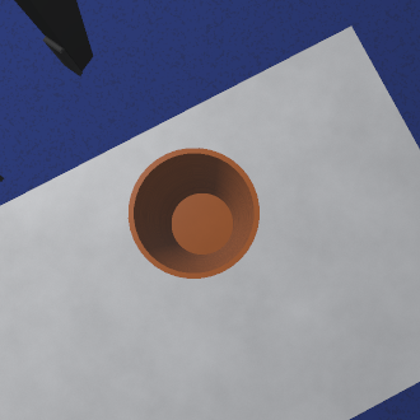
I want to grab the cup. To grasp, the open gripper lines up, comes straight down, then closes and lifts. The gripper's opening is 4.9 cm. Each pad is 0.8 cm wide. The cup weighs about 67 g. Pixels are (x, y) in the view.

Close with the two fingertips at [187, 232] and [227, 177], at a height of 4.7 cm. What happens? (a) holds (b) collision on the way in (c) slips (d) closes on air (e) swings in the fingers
b
